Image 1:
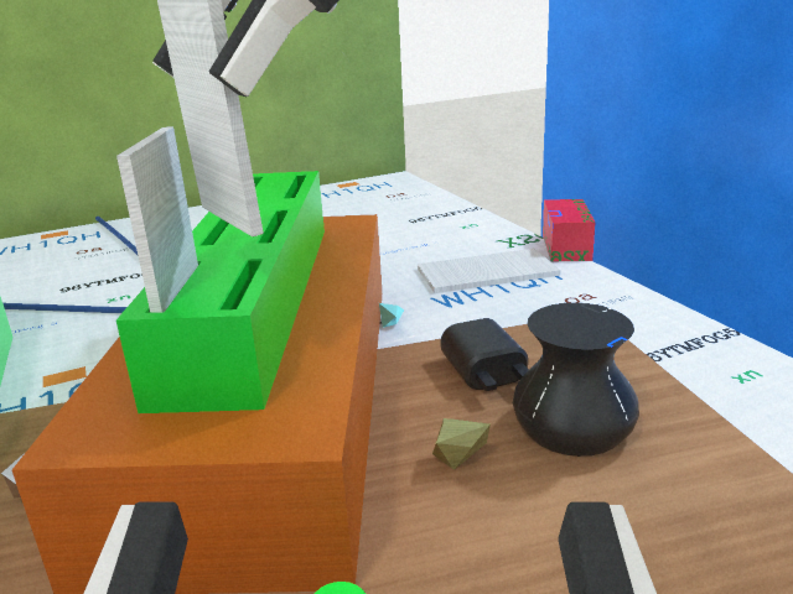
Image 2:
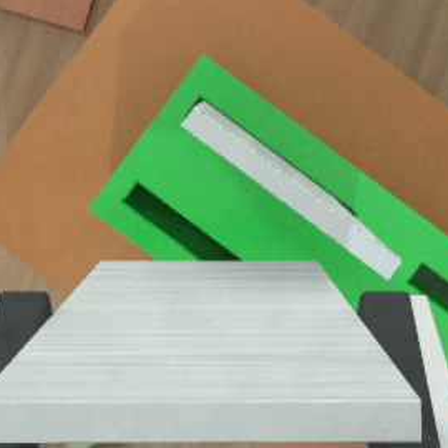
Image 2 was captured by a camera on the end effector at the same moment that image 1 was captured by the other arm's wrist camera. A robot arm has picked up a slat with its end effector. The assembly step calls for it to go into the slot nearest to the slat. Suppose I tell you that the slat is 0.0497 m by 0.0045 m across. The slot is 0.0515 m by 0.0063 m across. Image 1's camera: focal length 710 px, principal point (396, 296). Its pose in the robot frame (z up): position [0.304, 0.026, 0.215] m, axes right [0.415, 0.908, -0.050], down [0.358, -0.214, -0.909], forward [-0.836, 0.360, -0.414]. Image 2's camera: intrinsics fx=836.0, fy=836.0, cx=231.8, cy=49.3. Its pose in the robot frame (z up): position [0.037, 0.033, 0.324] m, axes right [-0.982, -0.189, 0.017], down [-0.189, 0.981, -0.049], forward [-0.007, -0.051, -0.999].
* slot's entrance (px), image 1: (242, 282)
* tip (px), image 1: (231, 220)
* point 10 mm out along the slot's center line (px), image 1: (238, 259)
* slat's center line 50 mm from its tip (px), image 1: (205, 90)
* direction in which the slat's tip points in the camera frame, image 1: [0.09, 0.90, 0.44]
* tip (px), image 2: (208, 271)
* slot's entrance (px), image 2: (208, 251)
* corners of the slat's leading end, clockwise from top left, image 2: (100, 260), (316, 261), (316, 281), (100, 281)
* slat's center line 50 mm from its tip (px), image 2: (205, 320)
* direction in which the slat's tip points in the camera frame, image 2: [-0.02, 0.09, 1.00]
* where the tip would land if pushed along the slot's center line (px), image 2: (210, 248)
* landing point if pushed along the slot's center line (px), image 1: (240, 282)

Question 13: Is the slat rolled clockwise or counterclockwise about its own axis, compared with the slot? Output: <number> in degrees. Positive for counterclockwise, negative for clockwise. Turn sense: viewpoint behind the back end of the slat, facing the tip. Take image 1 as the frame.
36

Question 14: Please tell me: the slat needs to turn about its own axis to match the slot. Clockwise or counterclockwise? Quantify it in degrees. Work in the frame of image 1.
clockwise, 36°

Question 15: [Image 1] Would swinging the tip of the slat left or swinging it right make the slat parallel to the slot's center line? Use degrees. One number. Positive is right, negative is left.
-2

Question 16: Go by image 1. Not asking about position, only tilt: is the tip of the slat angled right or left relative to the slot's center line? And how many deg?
right, 2°

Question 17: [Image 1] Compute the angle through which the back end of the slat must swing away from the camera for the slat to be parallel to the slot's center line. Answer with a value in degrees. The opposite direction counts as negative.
1

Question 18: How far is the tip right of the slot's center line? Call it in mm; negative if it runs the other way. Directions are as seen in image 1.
-0.6
